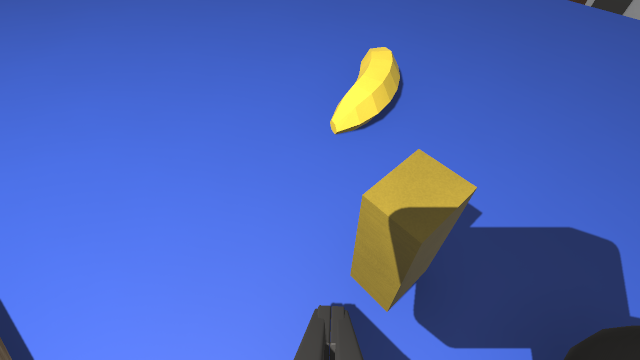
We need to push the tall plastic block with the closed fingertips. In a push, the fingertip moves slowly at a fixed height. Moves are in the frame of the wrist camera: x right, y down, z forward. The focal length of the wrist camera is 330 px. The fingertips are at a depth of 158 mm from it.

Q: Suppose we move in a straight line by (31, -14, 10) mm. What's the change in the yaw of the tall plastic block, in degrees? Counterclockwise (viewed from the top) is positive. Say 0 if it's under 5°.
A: 24
